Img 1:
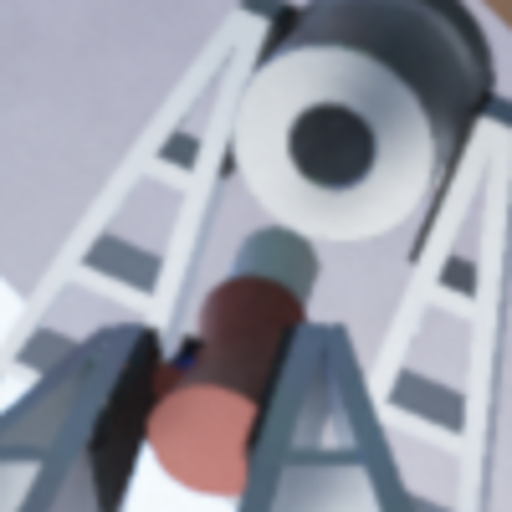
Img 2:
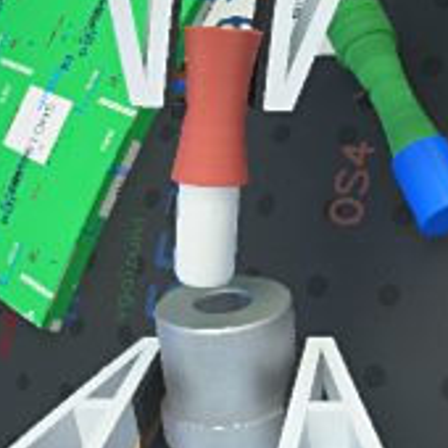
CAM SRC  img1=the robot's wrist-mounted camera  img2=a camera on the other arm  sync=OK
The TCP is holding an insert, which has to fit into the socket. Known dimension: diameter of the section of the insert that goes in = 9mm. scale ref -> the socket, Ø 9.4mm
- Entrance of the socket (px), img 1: (331, 146)
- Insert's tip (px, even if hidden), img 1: (279, 259)
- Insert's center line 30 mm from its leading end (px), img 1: (225, 401)
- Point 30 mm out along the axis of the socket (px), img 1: (238, 269)
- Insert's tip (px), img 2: (204, 278)
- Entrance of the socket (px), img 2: (222, 300)
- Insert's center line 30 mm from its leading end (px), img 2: (218, 78)
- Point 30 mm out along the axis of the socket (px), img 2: (208, 121)
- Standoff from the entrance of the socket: 8.2 mm
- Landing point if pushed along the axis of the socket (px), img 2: (209, 328)
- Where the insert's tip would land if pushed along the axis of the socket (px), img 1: (302, 226)

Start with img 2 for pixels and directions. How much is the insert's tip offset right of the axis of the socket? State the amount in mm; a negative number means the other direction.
-2.6

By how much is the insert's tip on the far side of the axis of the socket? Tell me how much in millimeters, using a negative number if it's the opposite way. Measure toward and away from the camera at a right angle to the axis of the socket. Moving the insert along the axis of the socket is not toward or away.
-10.2

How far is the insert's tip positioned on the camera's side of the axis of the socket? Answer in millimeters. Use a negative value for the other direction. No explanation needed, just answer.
10.2

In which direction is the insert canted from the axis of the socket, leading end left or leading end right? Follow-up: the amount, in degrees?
Left, 8.3 degrees

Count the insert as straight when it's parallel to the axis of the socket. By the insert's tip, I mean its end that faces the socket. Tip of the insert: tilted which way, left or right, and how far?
8.3° to the left

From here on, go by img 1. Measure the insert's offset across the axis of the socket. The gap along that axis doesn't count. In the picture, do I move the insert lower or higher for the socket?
Move it higher in the picture.
